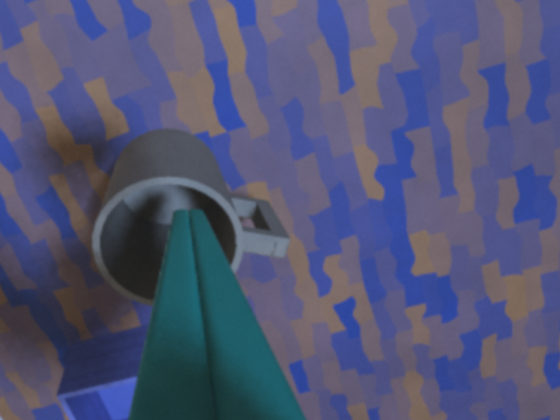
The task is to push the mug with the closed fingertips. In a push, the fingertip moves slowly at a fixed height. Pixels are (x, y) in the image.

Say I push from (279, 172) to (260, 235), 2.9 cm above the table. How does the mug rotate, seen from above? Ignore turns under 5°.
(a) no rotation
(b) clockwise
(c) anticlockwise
b

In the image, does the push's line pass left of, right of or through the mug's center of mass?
Right of it

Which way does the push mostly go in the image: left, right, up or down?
down
